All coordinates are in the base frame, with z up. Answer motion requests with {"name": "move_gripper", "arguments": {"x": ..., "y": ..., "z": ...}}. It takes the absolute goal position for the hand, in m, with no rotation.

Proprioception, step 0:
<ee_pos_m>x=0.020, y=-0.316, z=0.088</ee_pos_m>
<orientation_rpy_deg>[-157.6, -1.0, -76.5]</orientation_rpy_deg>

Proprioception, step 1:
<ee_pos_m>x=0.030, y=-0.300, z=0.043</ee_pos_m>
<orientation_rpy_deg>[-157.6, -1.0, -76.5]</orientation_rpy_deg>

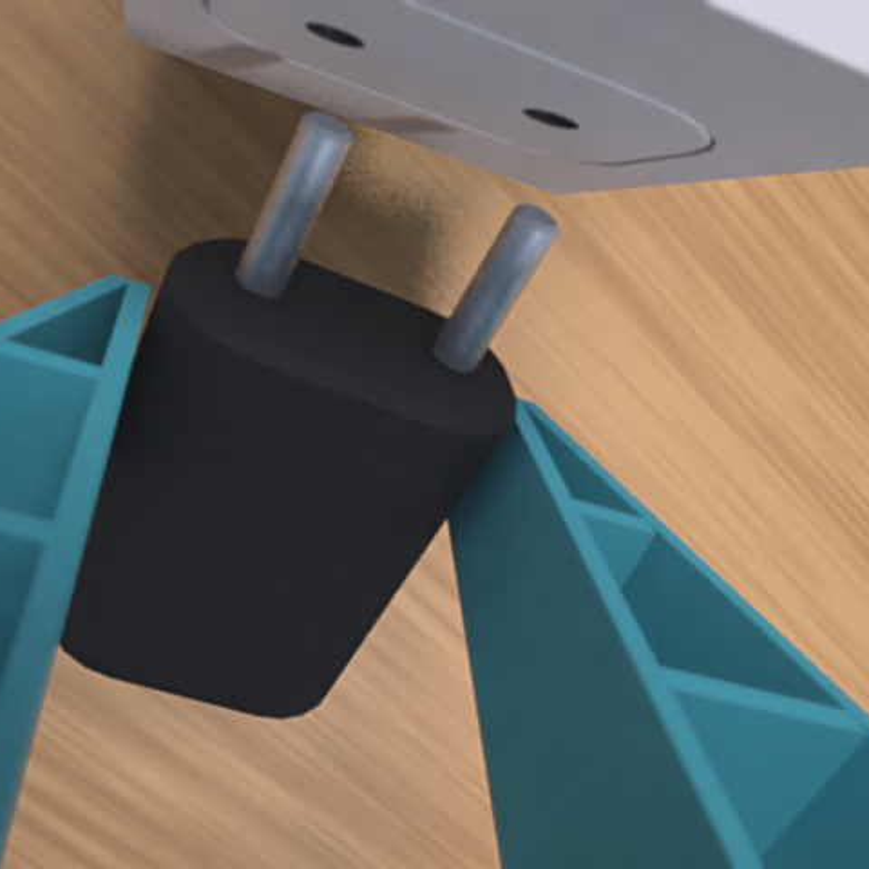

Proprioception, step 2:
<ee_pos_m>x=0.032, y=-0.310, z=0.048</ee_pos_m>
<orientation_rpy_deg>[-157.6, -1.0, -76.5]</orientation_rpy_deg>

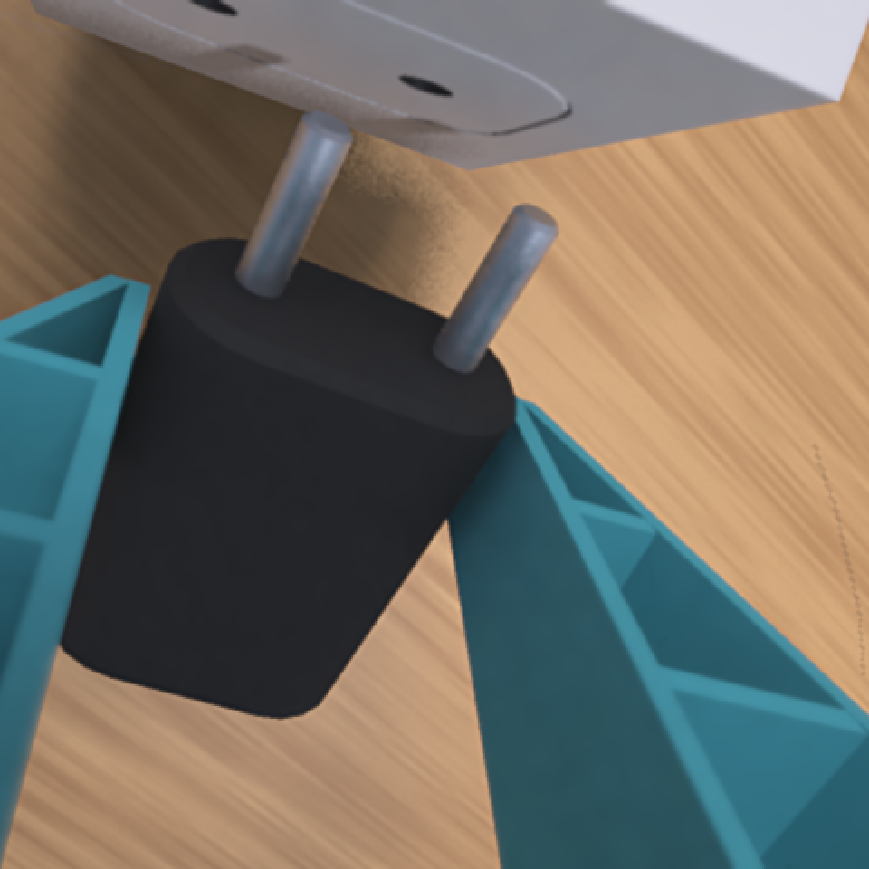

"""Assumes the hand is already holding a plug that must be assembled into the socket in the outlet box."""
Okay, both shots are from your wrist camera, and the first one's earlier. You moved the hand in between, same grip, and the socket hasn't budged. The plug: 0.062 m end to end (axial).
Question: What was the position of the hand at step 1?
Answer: x=0.030, y=-0.300, z=0.043
